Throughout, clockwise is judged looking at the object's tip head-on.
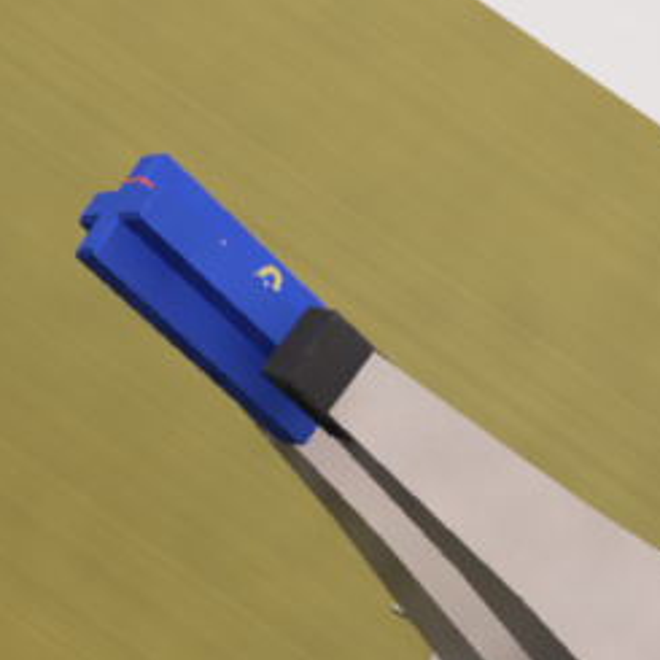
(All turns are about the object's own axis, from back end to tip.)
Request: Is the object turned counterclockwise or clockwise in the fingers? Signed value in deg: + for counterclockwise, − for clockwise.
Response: 8.1
